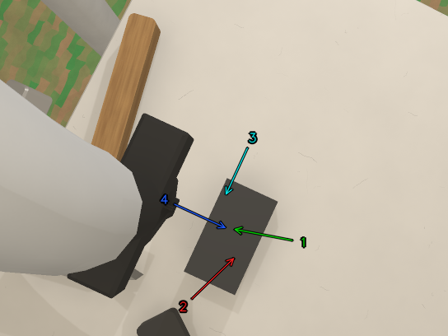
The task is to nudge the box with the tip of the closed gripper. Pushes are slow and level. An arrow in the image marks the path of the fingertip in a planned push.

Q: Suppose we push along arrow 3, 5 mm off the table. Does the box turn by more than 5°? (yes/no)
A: yes

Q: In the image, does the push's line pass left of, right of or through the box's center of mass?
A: Left of it

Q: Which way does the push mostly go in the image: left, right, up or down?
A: down

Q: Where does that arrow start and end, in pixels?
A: From (247, 148) to (226, 194)
